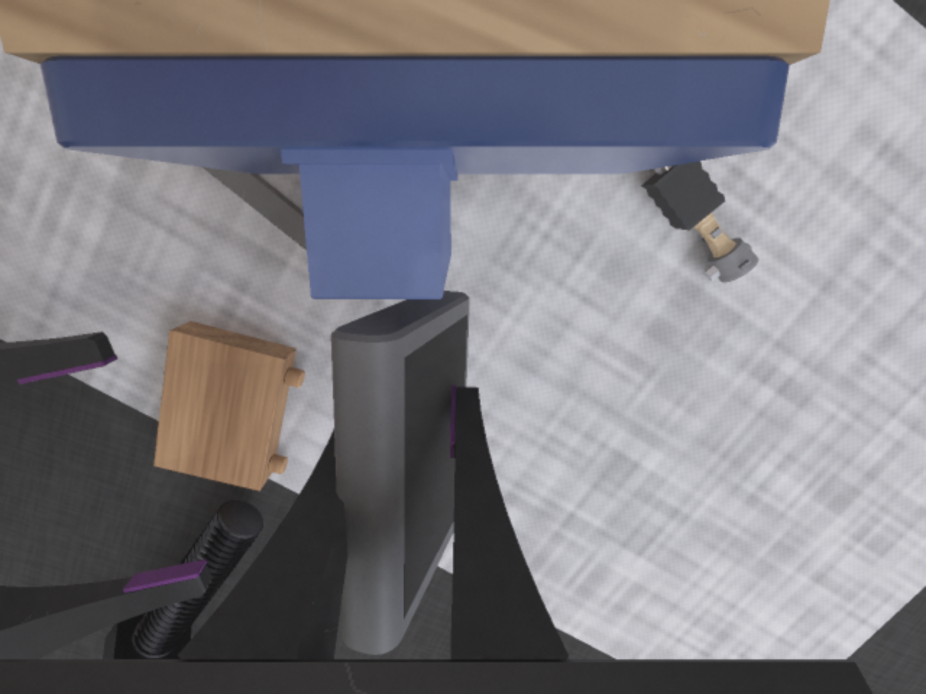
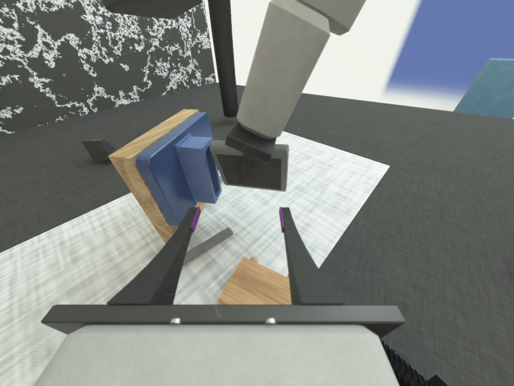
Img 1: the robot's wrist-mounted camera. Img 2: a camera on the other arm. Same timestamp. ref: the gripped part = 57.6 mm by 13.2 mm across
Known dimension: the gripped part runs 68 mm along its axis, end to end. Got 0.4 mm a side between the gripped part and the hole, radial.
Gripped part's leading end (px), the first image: (414, 307)
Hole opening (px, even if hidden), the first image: (400, 272)
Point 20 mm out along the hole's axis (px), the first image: (403, 353)
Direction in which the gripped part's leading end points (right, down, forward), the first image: [0.03, -0.97, -0.26]
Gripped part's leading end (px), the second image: (219, 165)
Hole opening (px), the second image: (213, 173)
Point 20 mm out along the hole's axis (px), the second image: (232, 175)
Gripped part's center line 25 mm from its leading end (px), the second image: (243, 167)
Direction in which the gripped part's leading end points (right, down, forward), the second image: [-0.97, -0.11, 0.20]
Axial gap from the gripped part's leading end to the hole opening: 0.67 cm
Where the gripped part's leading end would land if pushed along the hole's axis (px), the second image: (213, 164)
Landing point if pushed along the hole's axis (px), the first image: (413, 277)
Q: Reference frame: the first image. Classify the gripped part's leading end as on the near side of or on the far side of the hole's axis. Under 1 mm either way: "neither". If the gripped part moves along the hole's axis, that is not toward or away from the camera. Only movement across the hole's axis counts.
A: Near side
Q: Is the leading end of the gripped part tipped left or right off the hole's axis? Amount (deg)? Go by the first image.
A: 2° right
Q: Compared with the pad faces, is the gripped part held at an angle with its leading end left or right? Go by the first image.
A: Right
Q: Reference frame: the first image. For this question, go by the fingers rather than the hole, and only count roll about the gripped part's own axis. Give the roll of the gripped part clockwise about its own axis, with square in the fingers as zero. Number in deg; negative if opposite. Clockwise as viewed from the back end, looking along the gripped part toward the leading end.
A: -15
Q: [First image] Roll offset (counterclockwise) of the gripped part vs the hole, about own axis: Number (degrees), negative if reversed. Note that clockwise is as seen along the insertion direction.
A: 15
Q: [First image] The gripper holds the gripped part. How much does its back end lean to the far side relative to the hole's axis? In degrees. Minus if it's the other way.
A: -1
